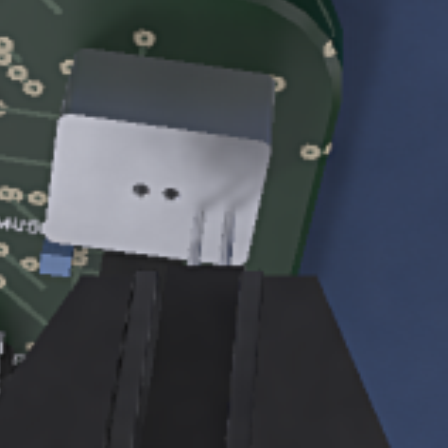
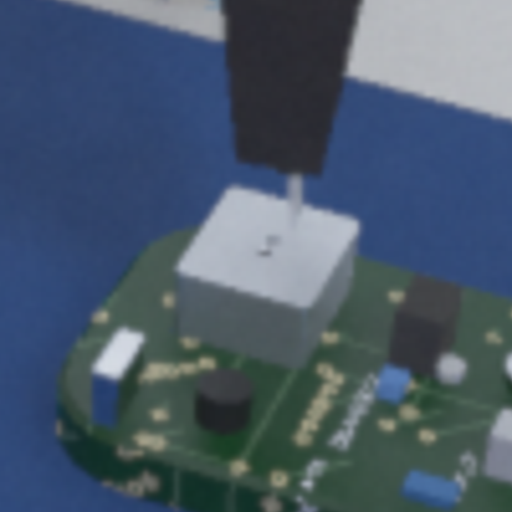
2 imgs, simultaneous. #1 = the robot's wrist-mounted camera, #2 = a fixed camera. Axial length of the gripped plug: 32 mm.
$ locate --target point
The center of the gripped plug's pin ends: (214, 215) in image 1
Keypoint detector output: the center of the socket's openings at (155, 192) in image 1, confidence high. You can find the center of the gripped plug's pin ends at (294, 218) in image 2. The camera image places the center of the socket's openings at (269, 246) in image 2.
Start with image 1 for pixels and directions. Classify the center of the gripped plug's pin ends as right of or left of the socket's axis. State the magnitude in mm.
Right, 5.2 mm
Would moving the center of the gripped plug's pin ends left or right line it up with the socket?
Left
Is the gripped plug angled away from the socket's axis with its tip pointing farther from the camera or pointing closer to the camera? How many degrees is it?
Farther, 3°
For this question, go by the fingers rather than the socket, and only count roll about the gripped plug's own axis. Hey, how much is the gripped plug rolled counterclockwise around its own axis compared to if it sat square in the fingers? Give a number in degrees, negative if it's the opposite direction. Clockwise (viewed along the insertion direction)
0
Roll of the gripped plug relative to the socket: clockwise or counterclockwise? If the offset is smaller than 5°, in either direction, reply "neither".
Counterclockwise
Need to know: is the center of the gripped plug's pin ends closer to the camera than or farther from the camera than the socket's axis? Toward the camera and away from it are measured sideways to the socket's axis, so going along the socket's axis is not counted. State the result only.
Farther
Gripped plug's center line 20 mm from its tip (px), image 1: (191, 416)
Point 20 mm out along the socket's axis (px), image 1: (122, 402)
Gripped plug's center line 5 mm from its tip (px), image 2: (296, 178)
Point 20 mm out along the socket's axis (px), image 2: (286, 79)
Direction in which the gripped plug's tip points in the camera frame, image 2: [-0.04, 0.69, 0.72]
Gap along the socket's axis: 0.6 mm
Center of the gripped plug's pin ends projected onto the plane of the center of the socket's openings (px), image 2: (294, 223)
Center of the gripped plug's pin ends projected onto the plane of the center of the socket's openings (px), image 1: (215, 210)
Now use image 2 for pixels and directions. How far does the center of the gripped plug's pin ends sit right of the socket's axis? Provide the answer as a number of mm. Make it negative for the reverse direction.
2.4
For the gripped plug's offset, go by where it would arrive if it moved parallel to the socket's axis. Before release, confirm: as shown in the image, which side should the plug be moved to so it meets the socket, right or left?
Left
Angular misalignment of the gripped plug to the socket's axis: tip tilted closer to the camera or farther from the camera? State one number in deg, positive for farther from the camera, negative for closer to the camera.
0
